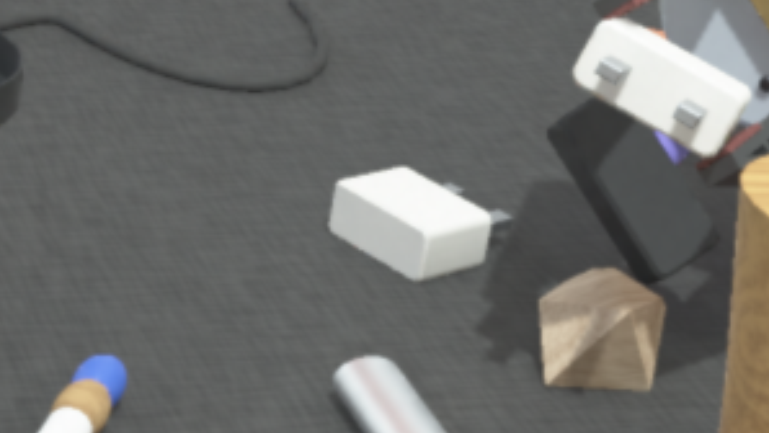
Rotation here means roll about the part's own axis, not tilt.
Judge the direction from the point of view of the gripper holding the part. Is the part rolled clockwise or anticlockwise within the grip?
clockwise
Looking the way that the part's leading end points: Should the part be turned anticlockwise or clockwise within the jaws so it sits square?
anticlockwise
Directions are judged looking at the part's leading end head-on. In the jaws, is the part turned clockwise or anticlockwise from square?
anticlockwise
